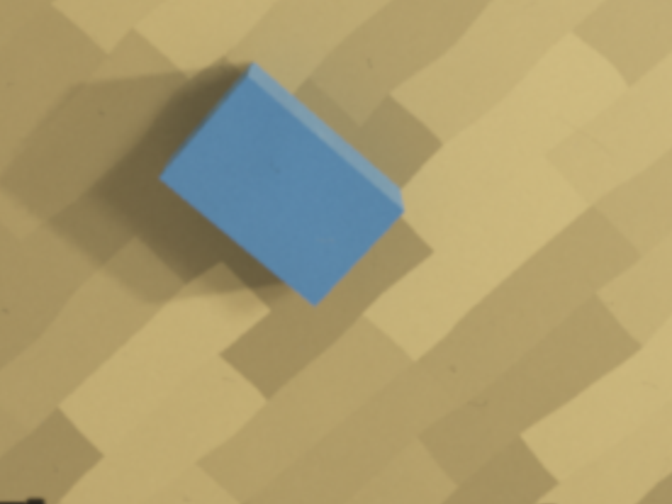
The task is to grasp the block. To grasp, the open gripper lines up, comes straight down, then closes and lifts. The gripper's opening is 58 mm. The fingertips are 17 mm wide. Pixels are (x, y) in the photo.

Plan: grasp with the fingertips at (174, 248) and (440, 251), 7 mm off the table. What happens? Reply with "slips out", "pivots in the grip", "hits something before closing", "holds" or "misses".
slips out
